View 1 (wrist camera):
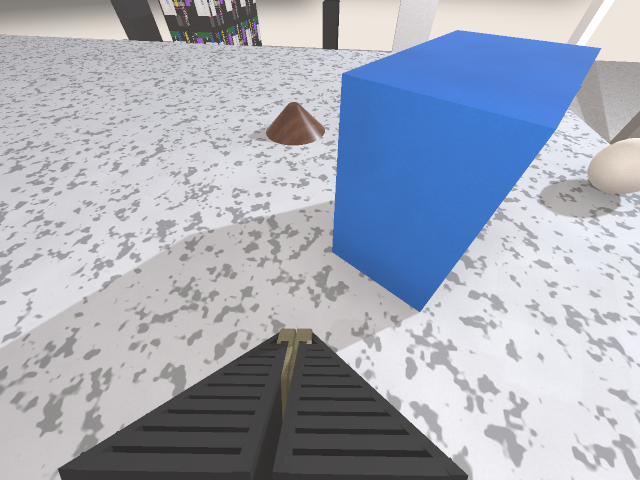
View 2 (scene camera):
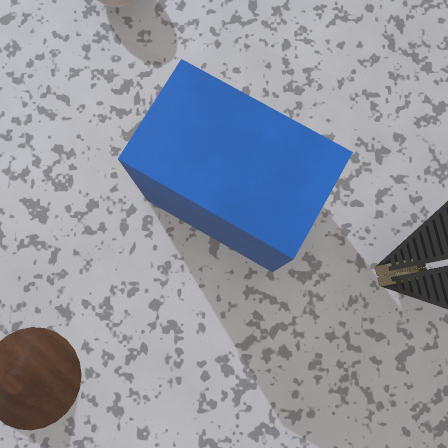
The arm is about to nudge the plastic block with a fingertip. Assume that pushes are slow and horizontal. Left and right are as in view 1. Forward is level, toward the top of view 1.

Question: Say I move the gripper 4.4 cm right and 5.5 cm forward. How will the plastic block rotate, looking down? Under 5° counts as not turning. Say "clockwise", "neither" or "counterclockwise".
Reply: neither

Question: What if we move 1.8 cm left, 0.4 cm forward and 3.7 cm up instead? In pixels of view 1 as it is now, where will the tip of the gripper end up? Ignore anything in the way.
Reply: (228, 299)
